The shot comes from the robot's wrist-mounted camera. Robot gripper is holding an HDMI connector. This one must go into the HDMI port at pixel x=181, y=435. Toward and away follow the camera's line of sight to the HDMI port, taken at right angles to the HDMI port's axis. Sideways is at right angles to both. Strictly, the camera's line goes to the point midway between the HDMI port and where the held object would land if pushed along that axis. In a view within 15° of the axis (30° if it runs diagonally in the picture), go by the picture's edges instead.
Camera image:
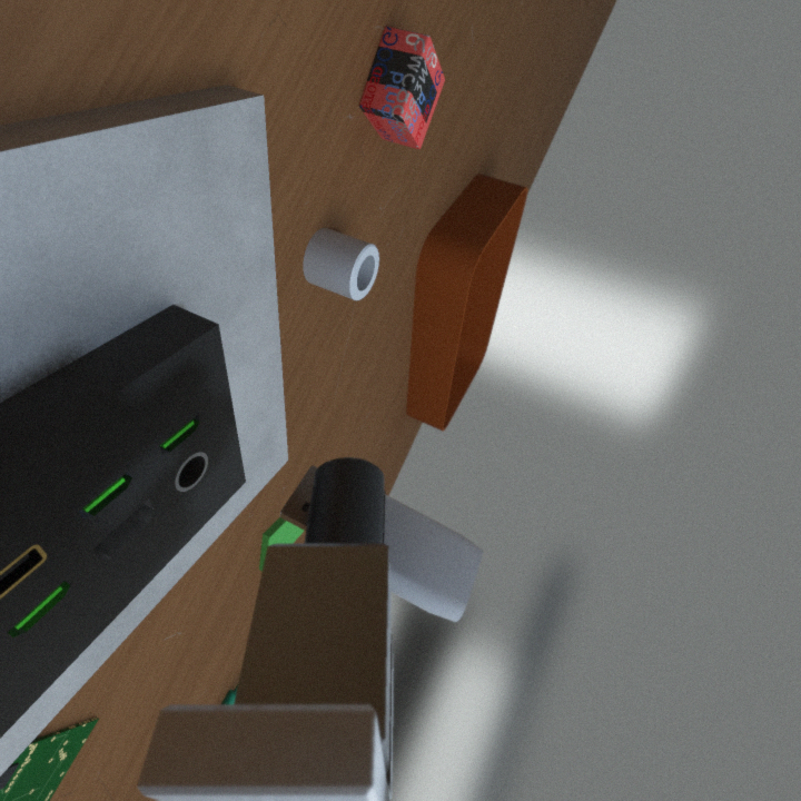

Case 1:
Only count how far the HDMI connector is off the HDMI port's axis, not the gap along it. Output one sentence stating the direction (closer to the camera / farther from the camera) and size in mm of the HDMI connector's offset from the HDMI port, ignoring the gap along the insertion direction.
The HDMI connector is 15 mm closer to the camera.
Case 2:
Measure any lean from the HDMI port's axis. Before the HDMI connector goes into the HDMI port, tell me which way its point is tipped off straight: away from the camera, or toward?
Toward
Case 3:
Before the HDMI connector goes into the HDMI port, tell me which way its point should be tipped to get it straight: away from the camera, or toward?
Away
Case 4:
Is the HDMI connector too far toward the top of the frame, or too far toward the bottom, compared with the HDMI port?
Too far toward the top
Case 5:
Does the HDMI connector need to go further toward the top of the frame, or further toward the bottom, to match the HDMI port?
Further toward the bottom
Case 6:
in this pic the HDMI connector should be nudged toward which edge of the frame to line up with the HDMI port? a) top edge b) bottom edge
b
